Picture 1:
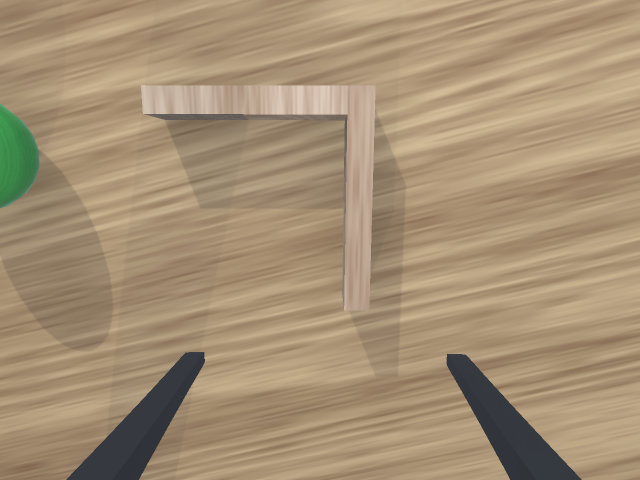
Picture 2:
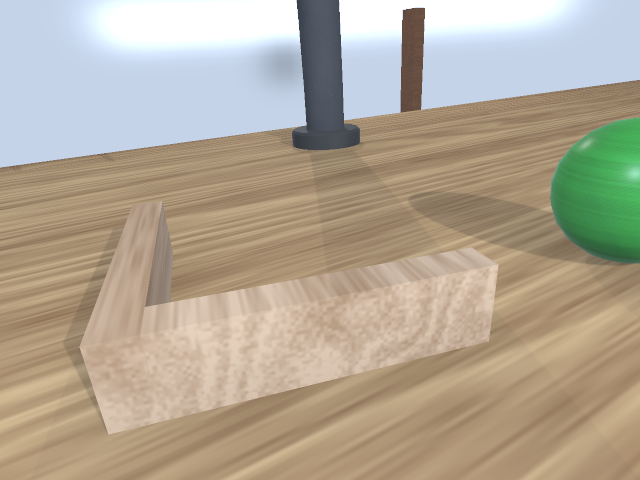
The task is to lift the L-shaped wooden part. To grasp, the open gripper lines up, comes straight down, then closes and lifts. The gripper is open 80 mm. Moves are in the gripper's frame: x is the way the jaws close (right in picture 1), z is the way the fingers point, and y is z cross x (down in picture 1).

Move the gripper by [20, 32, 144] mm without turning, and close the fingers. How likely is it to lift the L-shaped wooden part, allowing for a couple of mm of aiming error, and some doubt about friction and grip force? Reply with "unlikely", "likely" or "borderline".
borderline
